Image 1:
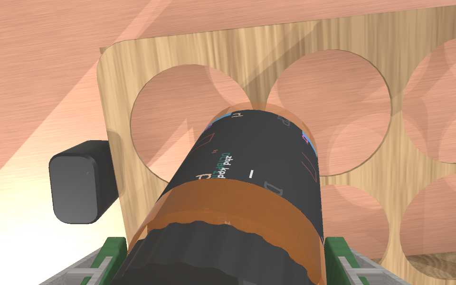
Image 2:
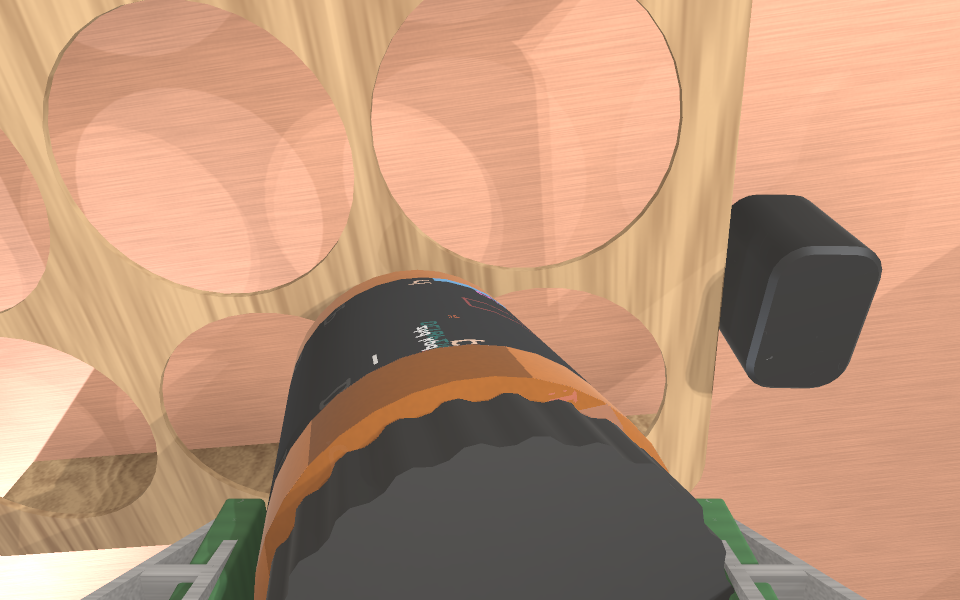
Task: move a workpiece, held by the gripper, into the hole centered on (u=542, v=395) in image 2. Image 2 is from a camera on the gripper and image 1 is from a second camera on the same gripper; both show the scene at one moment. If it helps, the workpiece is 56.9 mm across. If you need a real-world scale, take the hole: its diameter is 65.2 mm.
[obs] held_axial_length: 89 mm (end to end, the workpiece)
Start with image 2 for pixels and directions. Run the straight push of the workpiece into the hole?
Not yet. Tilt the workpiece's back end 13 degrees to the left and 17 degrees further from the camera, pivoting on its leading end. Move the workpiece 0.032 m to the right and 0.011 m further from the camera. Then push it straight in.
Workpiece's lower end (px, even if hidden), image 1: (257, 154)
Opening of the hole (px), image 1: (193, 129)
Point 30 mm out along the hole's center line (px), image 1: (184, 141)
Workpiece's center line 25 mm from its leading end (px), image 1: (249, 184)
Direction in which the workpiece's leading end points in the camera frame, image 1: [0.22, -0.47, 0.86]
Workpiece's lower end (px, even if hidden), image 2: (414, 384)
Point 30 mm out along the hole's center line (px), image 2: (554, 480)
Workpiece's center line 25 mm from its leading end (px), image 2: (429, 426)
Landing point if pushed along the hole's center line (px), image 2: (417, 361)
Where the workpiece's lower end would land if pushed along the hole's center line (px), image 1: (255, 150)
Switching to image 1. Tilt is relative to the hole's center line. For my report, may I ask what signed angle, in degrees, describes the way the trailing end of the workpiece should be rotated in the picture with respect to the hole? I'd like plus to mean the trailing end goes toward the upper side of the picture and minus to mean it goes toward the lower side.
+16°
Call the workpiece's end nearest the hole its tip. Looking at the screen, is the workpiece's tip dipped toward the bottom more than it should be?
No
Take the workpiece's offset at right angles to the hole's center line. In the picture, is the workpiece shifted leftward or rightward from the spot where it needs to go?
It's shifted rightward.
